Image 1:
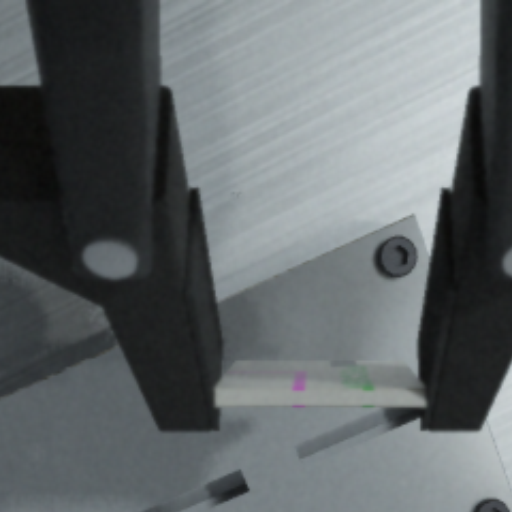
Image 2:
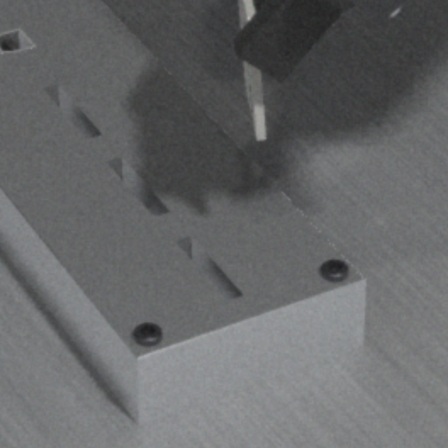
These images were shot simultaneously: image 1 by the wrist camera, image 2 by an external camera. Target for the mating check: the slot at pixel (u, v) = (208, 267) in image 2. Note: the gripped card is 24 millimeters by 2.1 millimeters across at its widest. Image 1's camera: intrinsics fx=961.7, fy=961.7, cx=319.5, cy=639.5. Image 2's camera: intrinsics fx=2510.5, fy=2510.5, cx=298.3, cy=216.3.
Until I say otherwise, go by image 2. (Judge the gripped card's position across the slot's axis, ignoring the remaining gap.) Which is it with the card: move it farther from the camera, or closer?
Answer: Move it closer to the camera, 12 mm.
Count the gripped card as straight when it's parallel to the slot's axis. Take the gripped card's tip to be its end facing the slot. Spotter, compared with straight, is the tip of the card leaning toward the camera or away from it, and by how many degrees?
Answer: Toward the camera, 3.4°
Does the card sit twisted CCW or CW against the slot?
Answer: It sits twisted 22.5° CW.
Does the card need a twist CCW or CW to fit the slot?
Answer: It needs a 22.5° twist CCW.
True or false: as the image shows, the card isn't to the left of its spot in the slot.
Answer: True
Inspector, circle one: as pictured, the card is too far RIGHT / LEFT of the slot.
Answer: Right
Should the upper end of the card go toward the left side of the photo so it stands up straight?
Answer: No
